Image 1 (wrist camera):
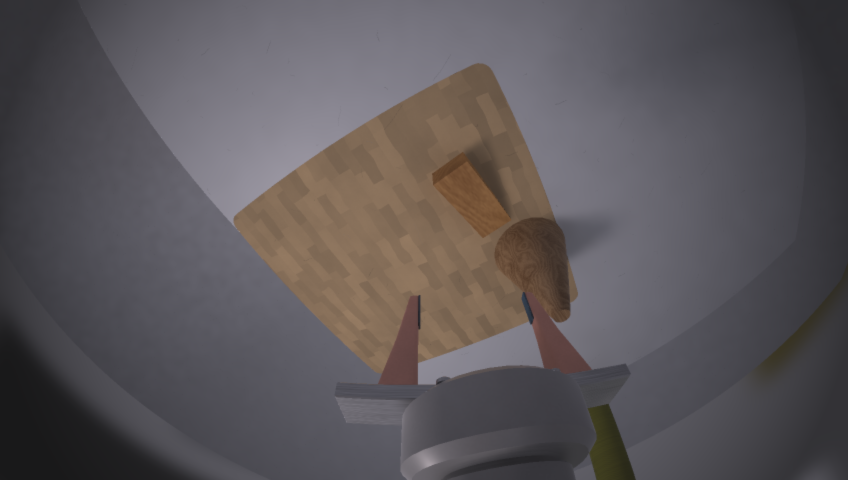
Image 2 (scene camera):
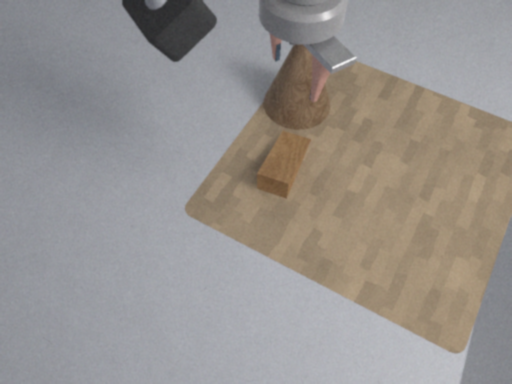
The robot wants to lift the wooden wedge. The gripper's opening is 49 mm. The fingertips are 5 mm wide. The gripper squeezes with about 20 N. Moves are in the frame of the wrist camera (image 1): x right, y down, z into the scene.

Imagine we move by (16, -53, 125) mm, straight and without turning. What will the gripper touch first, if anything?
Nothing

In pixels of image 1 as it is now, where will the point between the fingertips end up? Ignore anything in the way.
(468, 209)

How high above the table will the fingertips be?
27 mm

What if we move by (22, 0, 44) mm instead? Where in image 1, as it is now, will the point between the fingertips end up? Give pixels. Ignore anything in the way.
(497, 283)

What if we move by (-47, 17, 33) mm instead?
(382, 315)

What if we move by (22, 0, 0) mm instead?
(517, 296)

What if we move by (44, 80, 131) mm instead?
(495, 354)
